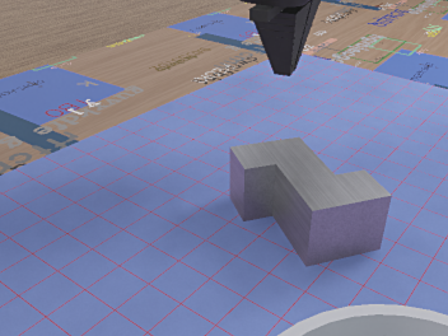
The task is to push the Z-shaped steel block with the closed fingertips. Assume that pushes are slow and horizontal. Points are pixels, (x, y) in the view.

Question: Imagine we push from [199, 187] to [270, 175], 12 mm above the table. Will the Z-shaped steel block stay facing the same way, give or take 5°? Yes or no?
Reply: No
